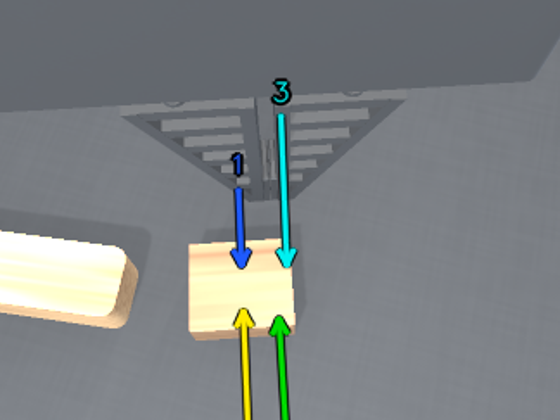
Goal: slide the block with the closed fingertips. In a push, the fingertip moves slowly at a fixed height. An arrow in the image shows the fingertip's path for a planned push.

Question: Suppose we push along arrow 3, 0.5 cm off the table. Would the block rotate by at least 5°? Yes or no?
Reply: Yes
